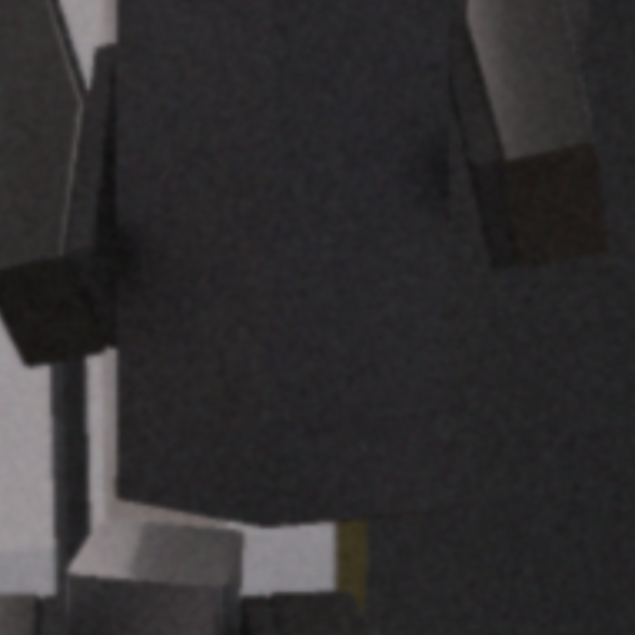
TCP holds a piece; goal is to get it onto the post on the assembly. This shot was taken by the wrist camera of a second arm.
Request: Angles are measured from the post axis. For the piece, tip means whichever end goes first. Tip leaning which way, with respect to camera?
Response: Toward the camera.

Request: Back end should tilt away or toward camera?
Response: toward

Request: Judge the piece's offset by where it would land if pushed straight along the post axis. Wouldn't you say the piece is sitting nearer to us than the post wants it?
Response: No

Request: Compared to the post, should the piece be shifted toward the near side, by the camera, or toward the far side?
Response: Toward the near side, 9.5 mm.

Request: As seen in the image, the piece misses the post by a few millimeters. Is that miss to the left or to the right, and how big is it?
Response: To the right, 10.5 mm
